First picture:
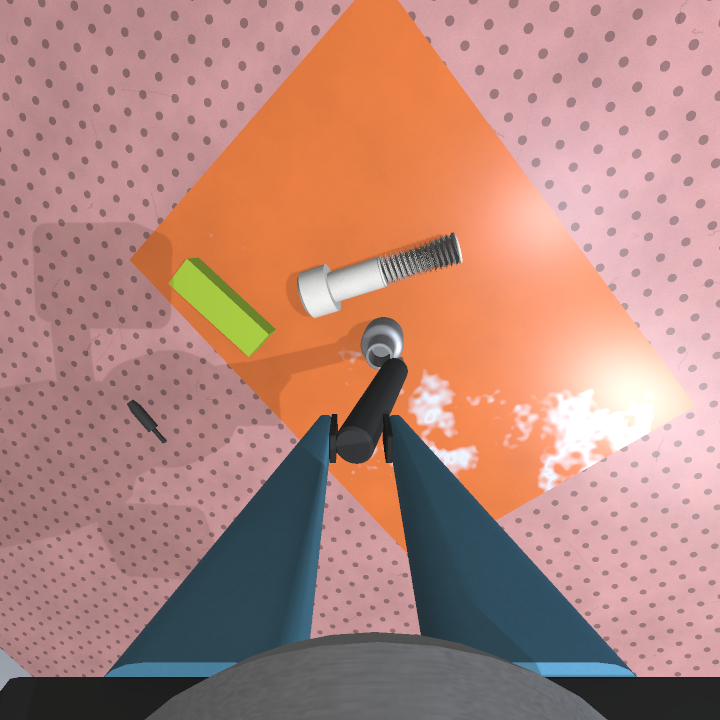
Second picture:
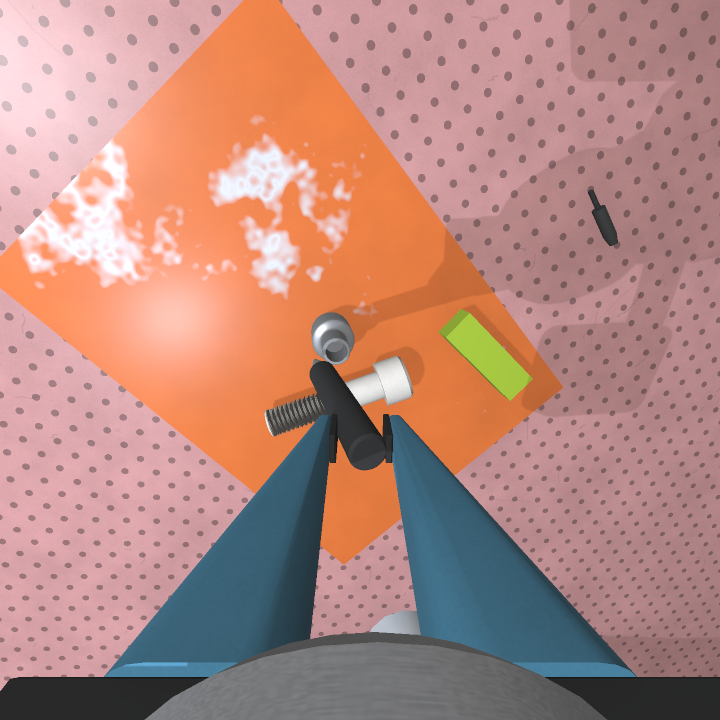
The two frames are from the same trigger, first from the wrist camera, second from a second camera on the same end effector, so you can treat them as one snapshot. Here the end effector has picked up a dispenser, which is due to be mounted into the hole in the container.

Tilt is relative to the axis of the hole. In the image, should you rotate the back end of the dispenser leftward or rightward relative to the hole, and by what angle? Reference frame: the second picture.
Leftward, 8°
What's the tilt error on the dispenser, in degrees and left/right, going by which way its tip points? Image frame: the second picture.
8° left
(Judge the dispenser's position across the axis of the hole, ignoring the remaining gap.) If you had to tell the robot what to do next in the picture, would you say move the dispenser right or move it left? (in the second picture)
I'd say move it right.
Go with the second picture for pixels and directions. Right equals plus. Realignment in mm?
12.8 mm
